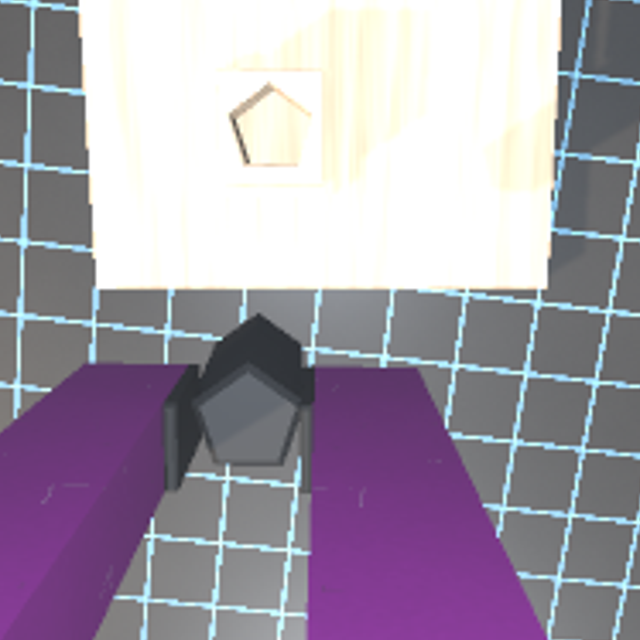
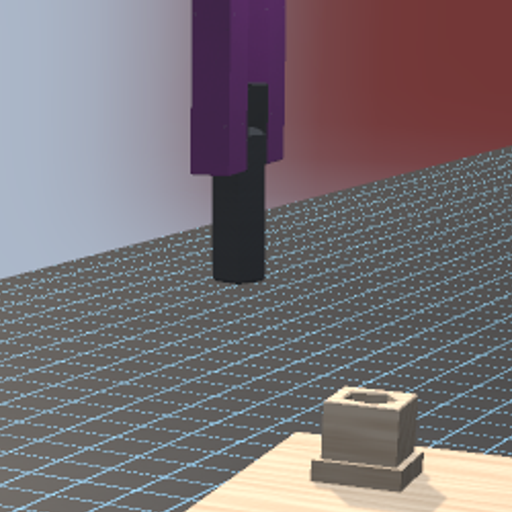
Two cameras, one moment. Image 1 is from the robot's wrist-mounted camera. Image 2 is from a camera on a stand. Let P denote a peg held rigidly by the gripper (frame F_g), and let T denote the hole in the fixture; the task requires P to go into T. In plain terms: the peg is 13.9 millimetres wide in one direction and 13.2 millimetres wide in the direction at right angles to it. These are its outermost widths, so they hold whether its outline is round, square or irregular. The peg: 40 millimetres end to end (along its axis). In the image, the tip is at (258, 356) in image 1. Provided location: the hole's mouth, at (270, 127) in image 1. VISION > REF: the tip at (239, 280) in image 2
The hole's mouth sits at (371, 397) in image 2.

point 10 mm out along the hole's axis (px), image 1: (267, 122)
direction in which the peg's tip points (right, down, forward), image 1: [-0.05, -0.26, 0.96]
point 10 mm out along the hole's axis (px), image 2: (373, 359)
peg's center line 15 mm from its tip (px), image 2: (239, 223)
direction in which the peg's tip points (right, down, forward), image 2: [0.00, 0.97, 0.24]
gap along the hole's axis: 27.2 mm
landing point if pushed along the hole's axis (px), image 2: (235, 380)
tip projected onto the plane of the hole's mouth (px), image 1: (268, 332)
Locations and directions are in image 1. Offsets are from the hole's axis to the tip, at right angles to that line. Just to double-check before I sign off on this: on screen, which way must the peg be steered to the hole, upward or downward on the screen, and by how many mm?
Upward, 37.9 mm
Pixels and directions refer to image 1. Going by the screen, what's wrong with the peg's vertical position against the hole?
It's low
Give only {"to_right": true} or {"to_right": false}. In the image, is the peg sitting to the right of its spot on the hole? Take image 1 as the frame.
{"to_right": false}
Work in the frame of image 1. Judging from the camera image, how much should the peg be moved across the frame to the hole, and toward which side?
1.1 mm toward the right
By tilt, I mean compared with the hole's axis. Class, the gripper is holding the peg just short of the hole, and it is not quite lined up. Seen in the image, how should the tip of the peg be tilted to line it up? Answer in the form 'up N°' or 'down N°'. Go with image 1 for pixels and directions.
down 2°
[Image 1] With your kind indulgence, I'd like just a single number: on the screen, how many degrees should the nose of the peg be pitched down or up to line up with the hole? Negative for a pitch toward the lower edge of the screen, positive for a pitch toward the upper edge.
-2°
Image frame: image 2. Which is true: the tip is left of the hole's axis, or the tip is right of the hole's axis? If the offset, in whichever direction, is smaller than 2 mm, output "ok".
left
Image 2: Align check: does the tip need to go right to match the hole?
yes
